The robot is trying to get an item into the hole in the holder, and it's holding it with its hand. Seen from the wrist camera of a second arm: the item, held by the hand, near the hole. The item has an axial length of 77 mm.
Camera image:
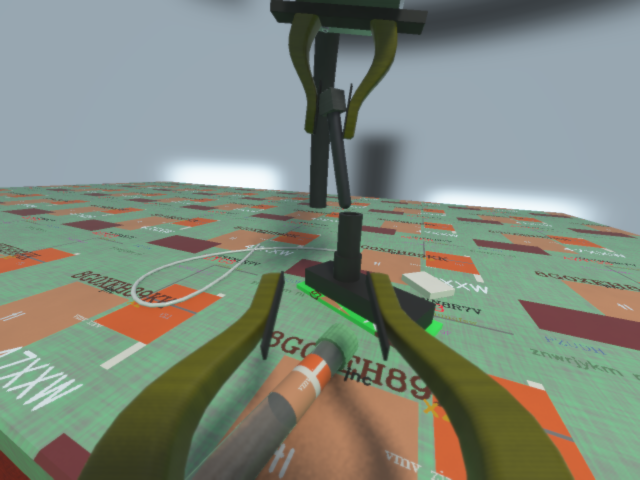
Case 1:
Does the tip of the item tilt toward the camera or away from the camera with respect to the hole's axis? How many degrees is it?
Toward, 2°

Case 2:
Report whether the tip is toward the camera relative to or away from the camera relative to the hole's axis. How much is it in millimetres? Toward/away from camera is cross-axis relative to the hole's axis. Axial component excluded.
Hard to tell from this view: somewhere between 6 mm toward and 12 mm away. I'd look again from closer, or from another side.

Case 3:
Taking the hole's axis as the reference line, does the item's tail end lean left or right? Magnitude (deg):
Left, 11°

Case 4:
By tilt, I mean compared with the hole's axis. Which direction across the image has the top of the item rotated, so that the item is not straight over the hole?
Left

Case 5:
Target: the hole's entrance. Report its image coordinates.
[351, 213]

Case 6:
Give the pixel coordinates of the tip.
[345, 208]

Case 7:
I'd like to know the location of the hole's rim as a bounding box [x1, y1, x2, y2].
[343, 212, 358, 215]

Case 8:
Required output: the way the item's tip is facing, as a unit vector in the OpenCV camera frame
[0.15, 0.96, 0.24]

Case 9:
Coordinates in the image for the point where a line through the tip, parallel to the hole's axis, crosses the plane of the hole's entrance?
[345, 214]
